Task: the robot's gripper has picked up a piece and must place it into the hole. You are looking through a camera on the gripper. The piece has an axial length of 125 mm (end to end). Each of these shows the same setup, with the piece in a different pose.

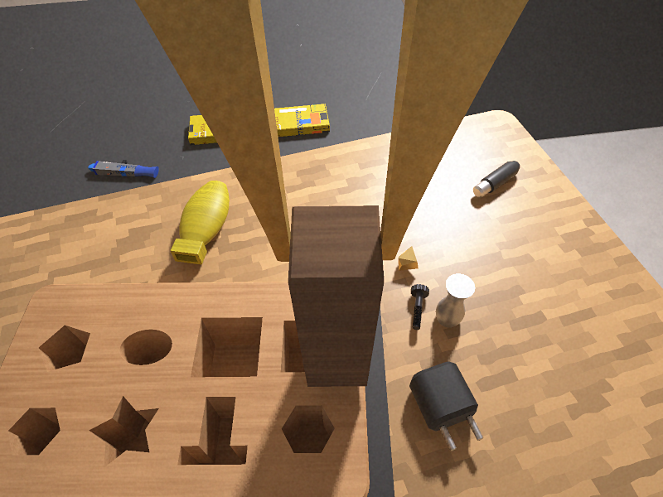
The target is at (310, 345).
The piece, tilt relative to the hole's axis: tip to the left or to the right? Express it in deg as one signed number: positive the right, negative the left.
0.2

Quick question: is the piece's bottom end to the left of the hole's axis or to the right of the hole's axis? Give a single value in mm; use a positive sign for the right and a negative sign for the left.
15.7

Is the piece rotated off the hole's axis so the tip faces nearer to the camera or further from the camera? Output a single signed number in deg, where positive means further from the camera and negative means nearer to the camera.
3.2

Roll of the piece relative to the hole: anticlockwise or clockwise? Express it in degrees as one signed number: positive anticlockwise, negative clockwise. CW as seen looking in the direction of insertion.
0.0

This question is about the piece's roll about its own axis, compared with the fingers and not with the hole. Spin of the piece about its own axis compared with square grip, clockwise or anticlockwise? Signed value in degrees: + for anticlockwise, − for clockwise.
0.0

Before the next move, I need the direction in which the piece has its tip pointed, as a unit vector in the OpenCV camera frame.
[0.01, 0.55, 0.84]

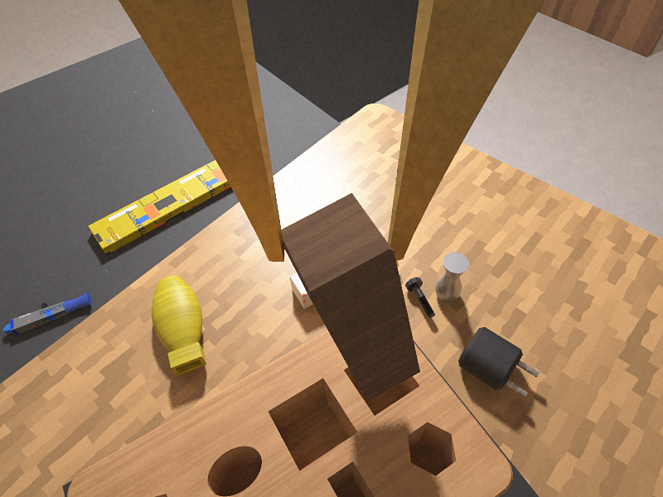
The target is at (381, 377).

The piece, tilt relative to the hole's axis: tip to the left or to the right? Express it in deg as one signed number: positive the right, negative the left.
10.6

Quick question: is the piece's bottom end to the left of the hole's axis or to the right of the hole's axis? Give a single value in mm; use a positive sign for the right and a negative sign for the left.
-1.9

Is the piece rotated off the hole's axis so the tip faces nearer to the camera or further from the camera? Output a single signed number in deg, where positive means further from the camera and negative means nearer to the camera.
3.9

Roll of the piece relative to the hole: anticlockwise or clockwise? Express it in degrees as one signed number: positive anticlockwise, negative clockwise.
-6.8

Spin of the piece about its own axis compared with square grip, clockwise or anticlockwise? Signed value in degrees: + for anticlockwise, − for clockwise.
24.9

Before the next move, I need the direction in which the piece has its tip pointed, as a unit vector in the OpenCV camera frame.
[0.23, 0.56, 0.80]

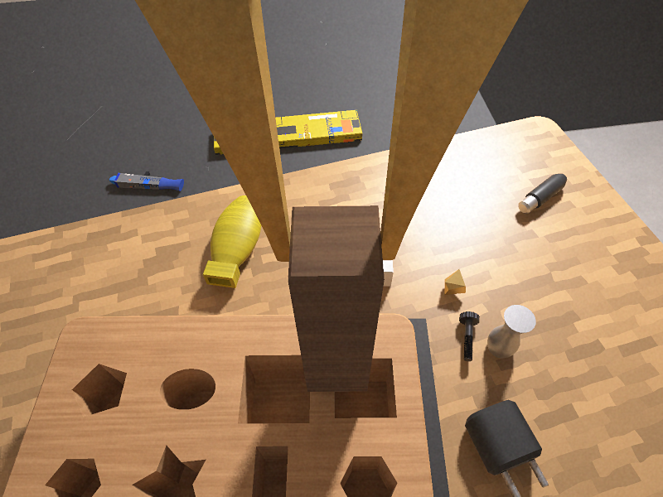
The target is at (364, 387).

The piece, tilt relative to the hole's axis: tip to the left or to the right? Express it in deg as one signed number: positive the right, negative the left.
0.0

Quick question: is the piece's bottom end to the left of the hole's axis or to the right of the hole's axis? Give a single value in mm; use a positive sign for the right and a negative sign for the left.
-16.8

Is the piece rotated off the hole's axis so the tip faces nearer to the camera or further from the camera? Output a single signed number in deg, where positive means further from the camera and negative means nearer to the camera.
0.0

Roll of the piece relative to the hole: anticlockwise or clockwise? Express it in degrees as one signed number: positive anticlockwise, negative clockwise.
0.0

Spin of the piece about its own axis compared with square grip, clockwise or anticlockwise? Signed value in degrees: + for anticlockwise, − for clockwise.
0.0

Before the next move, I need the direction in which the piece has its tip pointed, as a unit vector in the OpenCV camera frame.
[0.01, 0.57, 0.82]

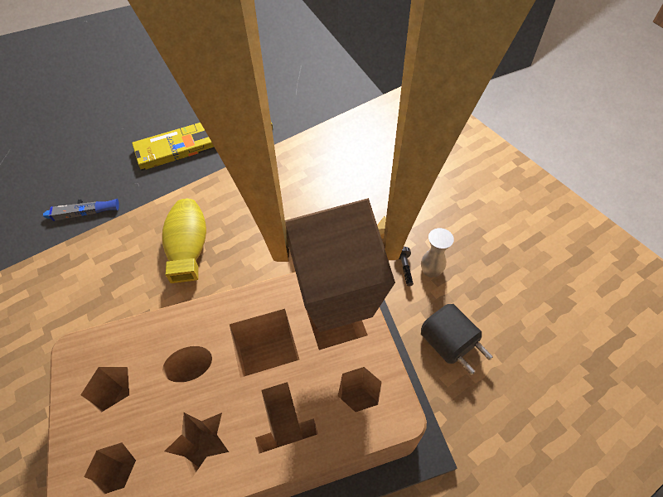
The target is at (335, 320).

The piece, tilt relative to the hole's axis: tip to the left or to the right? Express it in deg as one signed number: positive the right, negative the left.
0.3

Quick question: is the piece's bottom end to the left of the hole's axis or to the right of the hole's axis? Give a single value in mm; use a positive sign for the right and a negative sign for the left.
2.2

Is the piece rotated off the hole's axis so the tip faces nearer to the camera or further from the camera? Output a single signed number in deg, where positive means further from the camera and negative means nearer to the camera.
20.7

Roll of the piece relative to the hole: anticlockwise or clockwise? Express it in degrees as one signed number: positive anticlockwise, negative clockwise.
-2.3

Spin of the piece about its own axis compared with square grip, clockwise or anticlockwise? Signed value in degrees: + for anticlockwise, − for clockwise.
14.9

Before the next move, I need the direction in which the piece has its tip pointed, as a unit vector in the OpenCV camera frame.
[0.02, 0.25, 0.97]

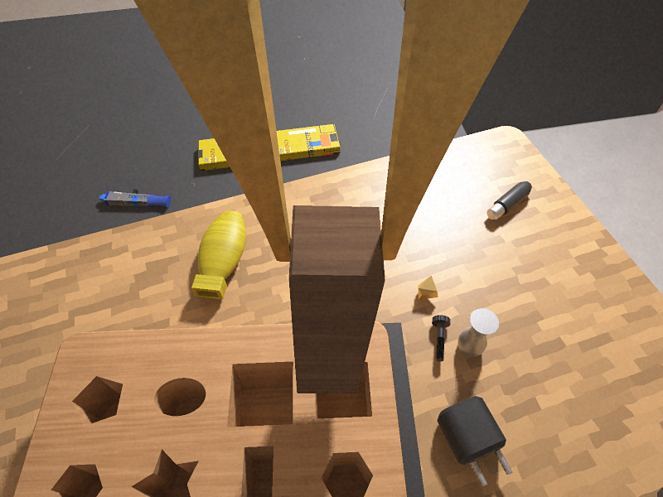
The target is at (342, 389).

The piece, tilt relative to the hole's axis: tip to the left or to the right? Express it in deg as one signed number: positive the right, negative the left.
-2.9

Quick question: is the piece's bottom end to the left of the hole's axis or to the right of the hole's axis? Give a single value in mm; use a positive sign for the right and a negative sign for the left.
-9.2

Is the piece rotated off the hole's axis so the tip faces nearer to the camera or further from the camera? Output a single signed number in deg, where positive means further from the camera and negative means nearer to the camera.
-0.8

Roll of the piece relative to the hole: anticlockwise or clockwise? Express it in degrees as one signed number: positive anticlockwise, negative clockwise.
-2.0

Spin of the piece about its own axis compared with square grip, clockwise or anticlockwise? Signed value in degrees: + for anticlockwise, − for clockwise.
0.0

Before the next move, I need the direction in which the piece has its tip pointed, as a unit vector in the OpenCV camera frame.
[-0.04, 0.58, 0.81]

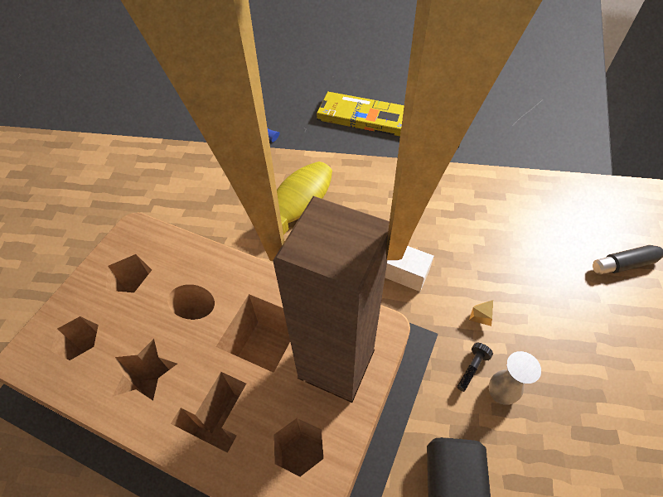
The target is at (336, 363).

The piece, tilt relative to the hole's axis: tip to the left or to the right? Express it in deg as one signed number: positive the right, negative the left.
0.1

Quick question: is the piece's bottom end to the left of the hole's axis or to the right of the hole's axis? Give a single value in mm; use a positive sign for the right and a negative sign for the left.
0.0

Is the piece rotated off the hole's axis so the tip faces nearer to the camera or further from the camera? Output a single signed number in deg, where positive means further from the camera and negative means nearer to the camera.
0.0

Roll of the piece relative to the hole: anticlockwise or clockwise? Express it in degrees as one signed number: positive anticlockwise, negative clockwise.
0.0

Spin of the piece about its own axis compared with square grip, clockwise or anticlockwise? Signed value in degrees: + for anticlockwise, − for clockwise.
-24.6

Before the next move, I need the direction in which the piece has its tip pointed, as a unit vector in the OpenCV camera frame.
[0.02, 0.57, 0.82]

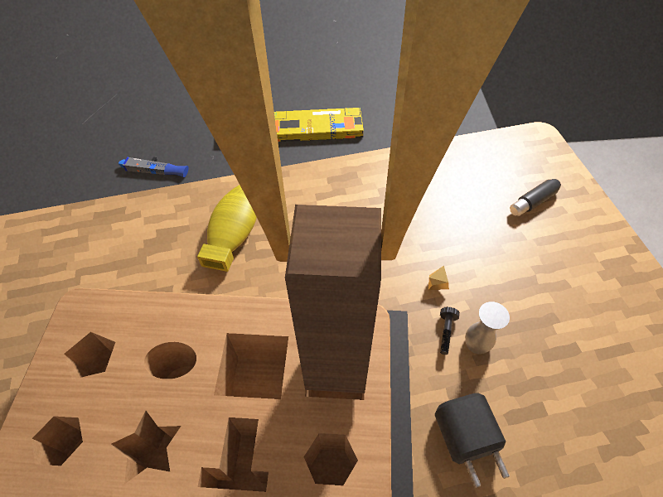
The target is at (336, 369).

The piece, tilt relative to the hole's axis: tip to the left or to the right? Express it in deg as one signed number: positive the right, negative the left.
-0.1

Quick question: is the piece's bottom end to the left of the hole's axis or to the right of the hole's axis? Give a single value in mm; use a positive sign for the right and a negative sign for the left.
0.3

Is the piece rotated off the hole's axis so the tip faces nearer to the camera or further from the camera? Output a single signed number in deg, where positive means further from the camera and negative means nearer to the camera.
0.0

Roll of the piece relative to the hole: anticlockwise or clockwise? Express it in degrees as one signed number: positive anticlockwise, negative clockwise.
0.0

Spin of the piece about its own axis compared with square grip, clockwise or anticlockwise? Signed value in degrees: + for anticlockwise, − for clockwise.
-3.9

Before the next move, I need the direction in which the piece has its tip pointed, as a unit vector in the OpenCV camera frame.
[0.01, 0.57, 0.82]

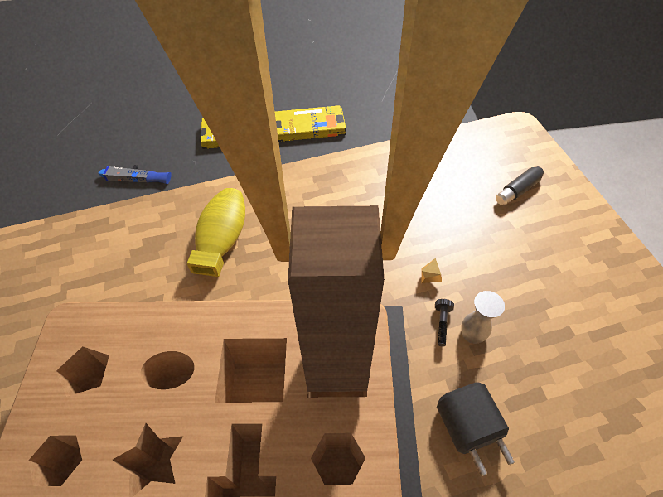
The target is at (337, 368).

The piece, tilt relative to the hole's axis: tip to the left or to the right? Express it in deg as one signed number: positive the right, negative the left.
0.0

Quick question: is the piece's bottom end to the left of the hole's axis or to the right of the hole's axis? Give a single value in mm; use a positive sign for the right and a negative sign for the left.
0.0

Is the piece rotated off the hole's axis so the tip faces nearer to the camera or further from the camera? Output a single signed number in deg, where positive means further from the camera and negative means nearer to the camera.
0.0

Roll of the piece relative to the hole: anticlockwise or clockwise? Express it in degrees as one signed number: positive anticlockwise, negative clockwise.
0.0

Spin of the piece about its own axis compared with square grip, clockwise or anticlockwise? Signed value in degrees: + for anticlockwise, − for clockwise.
0.0

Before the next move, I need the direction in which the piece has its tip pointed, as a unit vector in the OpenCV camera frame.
[0.01, 0.57, 0.82]
